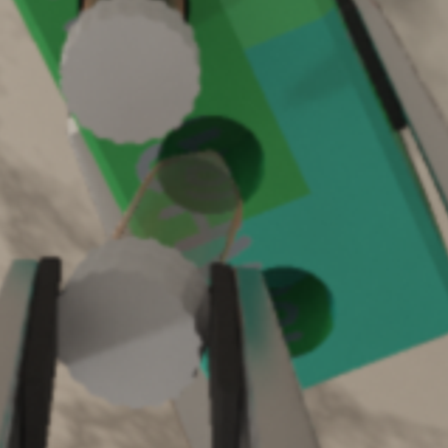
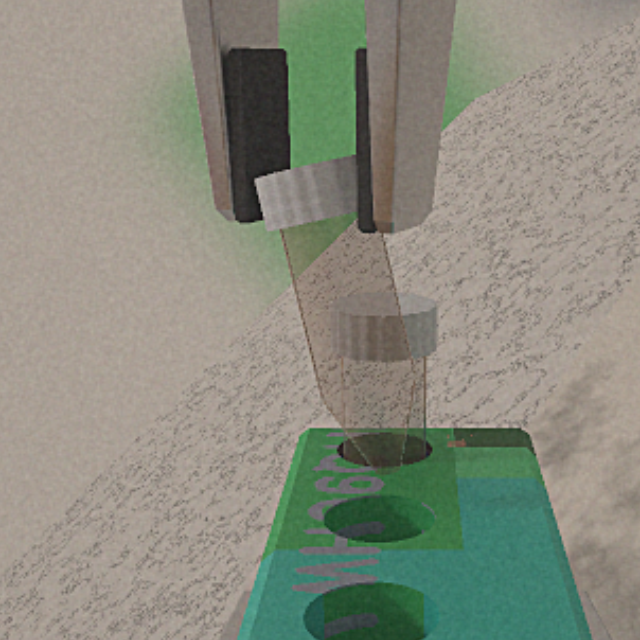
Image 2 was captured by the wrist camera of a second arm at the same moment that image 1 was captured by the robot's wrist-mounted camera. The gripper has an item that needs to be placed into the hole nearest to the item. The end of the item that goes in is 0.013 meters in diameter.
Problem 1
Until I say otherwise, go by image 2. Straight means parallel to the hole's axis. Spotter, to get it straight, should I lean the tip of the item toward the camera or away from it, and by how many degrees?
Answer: Away from the camera, 7°
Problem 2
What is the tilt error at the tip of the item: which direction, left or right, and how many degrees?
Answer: Right, 13°
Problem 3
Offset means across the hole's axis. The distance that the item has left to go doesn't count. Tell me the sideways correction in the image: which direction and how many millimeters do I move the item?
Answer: Left, 1 mm
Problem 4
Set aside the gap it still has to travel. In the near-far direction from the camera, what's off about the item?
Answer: It's too far from the camera.
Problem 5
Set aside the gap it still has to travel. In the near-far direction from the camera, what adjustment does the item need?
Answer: Move it nearer the camera.
